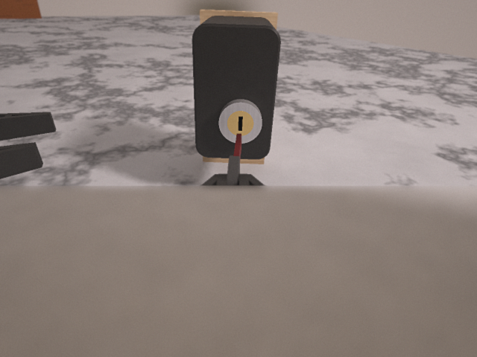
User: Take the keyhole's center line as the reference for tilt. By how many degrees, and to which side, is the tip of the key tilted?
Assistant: 2° to the right
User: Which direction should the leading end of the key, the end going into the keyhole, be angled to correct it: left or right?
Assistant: left
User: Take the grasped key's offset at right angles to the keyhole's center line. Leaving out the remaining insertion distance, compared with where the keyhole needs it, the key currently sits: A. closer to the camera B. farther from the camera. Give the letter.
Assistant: A
